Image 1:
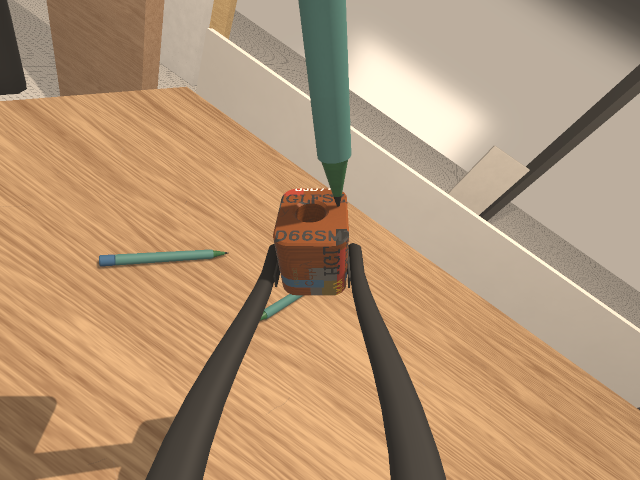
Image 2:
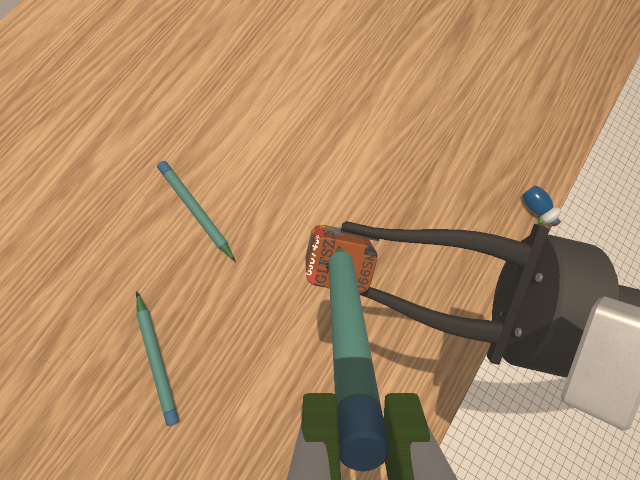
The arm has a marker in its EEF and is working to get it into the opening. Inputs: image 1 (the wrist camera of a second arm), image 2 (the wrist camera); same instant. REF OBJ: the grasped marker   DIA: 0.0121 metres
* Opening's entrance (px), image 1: (310, 210)
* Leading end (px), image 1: (338, 205)
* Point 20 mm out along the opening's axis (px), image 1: (307, 165)
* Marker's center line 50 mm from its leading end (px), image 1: (327, 63)
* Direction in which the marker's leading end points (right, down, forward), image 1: [0.11, 0.74, 0.66]
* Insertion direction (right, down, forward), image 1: [0.03, 0.73, 0.69]
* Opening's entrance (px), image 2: (339, 267)
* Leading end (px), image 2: (338, 247)
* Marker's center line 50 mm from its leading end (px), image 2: (343, 288)
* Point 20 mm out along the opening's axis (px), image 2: (342, 280)
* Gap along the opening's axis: 0.0002 m
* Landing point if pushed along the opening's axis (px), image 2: (338, 247)
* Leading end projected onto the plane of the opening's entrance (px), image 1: (338, 206)

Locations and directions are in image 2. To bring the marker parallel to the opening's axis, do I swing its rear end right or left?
Right

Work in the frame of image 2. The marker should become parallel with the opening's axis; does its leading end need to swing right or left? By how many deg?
Left, 4°

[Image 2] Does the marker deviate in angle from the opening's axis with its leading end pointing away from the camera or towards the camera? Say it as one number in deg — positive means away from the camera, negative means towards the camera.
-3

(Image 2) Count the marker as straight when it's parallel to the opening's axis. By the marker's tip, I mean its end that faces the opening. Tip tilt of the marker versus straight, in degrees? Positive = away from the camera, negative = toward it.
-3°

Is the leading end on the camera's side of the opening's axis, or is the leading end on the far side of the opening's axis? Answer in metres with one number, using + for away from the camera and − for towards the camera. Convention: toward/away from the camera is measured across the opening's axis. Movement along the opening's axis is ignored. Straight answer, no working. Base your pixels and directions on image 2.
-0.0112

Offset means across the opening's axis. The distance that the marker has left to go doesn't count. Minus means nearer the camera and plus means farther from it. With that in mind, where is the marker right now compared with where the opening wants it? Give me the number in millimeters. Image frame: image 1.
+2.4 mm

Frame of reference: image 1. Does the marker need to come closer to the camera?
Yes.

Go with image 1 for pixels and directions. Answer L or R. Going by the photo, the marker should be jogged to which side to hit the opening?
L
